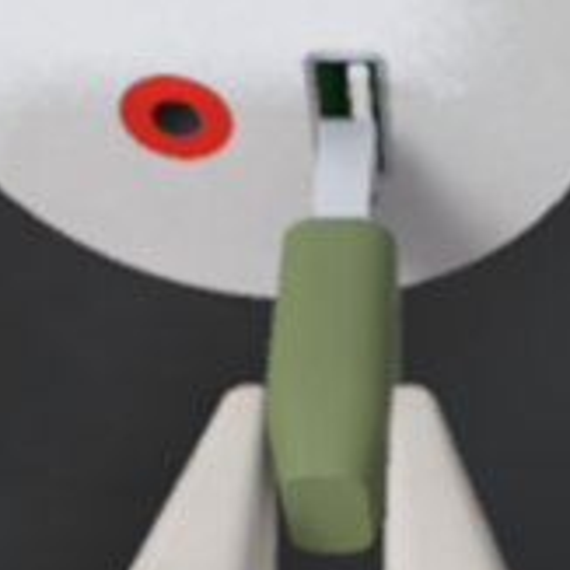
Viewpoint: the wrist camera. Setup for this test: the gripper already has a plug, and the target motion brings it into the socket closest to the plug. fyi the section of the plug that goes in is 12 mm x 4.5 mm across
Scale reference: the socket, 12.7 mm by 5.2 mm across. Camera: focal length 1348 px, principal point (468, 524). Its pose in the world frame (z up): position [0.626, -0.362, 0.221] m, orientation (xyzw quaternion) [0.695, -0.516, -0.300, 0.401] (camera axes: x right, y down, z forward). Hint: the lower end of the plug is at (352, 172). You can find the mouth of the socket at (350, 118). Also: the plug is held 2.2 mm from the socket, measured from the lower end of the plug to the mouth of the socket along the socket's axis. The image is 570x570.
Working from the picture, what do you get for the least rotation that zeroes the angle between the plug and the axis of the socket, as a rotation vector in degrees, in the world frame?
[1, -1, 0]
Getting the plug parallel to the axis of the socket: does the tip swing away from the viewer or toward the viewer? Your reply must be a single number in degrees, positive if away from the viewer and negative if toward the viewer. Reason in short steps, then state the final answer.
If it were straight, the plug would be seen about 46° from end-on
It's seen about 44° from end-on
Its back end leans 46 - 44 = 2° toward the viewer, so its tip points away from the viewer
Answer: -2
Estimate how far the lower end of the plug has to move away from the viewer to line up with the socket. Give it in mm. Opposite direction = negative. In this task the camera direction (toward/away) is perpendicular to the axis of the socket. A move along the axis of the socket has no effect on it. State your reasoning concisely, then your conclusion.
Tip at (352, 172), socket at (350, 118)
Gap along the axis ≈ 2.2 mm
Pushed straight in, it lands at (353, 153)
Its miss has a component of 34.2 px away from the viewer
Scale that way ≈ 8.76 px/mm
Offset = 34.2 / 8.76 = 3.9 mm
Answer: -3.9
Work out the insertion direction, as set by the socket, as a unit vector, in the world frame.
[0.00, 0.00, -1.00]
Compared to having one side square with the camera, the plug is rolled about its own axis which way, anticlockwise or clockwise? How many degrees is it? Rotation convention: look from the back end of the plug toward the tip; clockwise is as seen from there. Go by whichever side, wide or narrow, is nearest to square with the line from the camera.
7 degrees anticlockwise
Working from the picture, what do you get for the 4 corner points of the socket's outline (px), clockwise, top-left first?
(311, 58), (376, 58), (385, 173), (326, 173)
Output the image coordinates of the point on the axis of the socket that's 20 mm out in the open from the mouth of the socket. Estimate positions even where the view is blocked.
(338, 306)
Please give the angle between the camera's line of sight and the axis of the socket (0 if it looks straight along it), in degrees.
44
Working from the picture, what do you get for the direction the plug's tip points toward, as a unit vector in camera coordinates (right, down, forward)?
[0.01, -0.86, 0.52]
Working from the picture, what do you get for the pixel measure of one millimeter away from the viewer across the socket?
9.0
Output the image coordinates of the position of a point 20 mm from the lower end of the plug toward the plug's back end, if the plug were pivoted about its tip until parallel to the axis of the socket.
(340, 361)
